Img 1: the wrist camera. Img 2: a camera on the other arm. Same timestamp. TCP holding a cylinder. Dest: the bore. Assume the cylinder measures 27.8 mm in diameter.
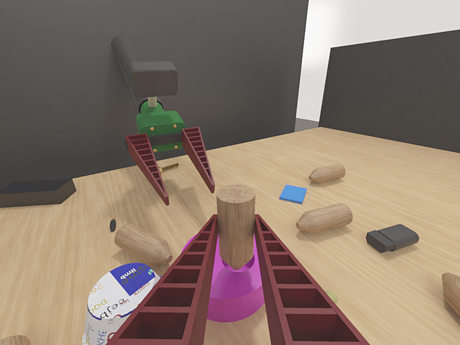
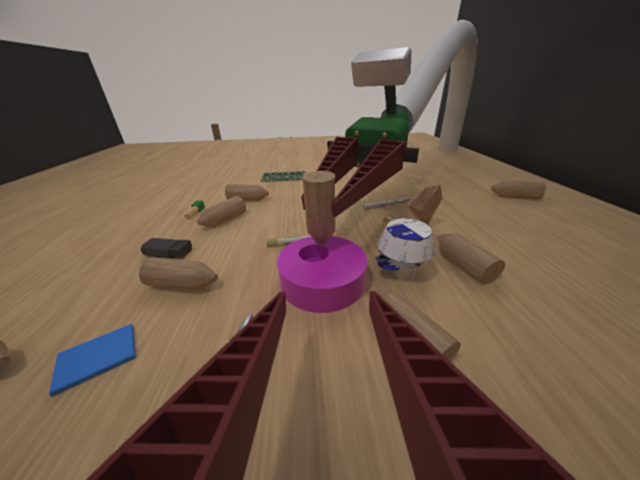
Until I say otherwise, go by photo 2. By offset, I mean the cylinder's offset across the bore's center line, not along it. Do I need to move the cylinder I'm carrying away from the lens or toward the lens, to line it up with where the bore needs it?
I need to move it toward the lens.
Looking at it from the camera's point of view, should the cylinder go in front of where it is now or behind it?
front
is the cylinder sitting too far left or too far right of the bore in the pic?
too far right
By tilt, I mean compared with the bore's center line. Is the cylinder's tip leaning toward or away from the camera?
It's leaning away from the camera.
